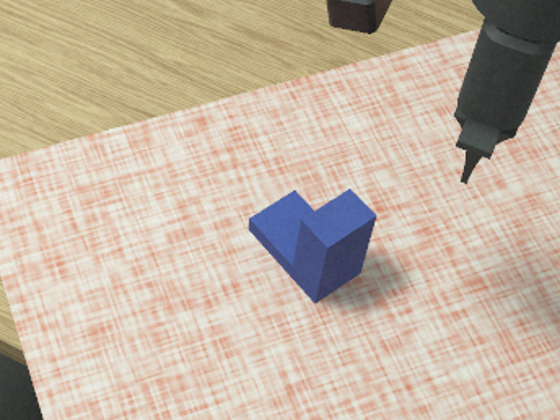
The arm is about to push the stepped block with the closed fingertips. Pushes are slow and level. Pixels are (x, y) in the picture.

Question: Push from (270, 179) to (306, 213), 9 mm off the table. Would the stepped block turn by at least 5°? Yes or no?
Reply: Yes
